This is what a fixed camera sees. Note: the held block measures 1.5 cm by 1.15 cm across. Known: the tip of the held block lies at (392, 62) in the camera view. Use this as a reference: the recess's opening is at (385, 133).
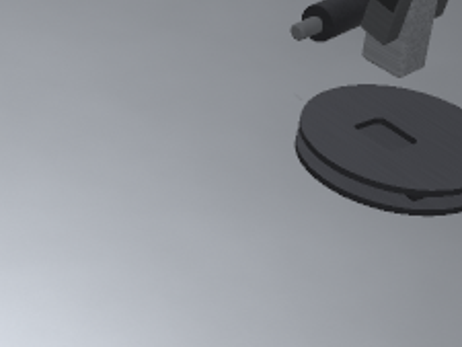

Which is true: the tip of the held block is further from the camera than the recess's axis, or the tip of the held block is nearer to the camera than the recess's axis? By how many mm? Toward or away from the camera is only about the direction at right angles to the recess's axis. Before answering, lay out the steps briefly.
Leading end at (392, 62), recess at (385, 133)
Gap along the axis ≈ 22.4 mm
Pushed straight in, it lands at (376, 131)
Its miss has a component of 0.3 px further from the camera
Scale that way ≈ 1.7 px/mm
Offset = 0.3 / 1.7 = 0.2 mm
=> 0.2 mm further
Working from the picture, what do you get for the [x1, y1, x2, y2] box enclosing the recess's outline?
[351, 116, 420, 152]
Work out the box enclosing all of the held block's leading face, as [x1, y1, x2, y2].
[362, 47, 422, 78]
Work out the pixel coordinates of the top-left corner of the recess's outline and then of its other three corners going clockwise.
(351, 125), (380, 116), (420, 141), (390, 152)
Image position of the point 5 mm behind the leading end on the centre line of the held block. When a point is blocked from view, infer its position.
(395, 47)
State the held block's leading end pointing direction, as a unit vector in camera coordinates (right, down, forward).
[-0.06, 0.83, 0.56]
